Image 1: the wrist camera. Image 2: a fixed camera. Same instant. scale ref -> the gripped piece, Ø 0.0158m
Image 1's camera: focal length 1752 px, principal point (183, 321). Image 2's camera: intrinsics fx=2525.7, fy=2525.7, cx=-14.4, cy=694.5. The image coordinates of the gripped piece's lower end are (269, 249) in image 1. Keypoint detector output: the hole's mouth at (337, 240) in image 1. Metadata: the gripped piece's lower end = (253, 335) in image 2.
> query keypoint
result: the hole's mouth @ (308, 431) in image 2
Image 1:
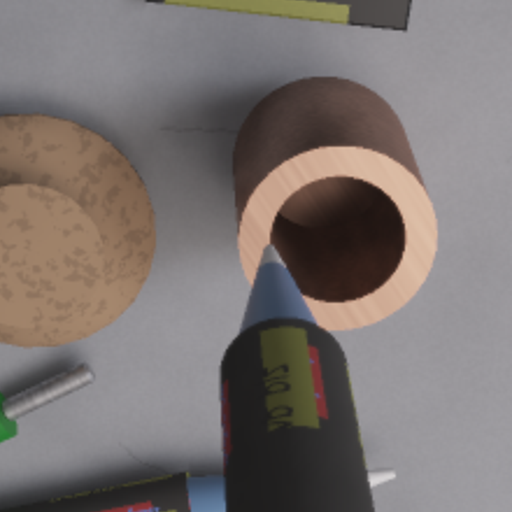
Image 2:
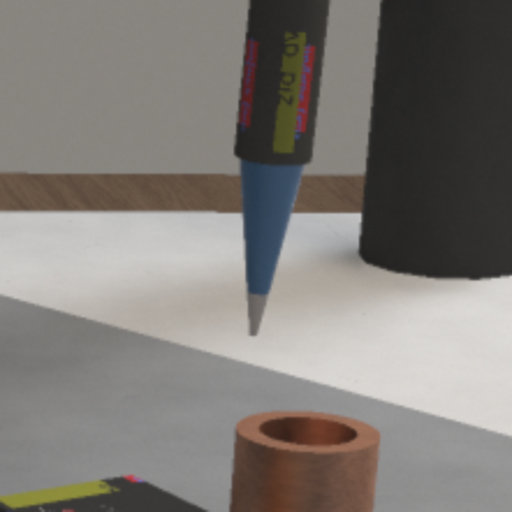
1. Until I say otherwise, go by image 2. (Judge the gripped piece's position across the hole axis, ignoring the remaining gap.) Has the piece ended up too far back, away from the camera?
No
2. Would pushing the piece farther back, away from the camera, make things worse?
No
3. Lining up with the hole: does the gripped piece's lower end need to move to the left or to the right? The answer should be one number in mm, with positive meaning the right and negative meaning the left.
13.0
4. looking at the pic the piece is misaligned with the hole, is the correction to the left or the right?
to the right
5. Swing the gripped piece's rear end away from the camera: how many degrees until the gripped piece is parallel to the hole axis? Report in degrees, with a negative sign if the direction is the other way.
1
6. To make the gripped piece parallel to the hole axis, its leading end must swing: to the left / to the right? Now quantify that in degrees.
2 degrees right
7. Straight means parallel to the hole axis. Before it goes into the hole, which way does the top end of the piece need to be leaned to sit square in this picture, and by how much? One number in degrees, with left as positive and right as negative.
2°
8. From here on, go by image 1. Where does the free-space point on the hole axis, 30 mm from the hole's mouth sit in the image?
(355, 321)
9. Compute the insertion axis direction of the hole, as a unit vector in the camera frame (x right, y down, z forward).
[0.00, -0.41, 0.91]
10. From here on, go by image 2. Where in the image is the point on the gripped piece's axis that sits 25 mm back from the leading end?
(266, 216)
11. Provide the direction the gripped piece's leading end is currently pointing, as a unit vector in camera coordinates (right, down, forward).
[-0.06, 0.91, 0.41]
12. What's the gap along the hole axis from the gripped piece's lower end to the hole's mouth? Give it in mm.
20.8 mm
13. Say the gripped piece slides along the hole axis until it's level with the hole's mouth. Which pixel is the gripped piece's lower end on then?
(245, 431)
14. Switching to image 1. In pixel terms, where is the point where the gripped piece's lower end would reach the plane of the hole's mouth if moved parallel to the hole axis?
(263, 198)
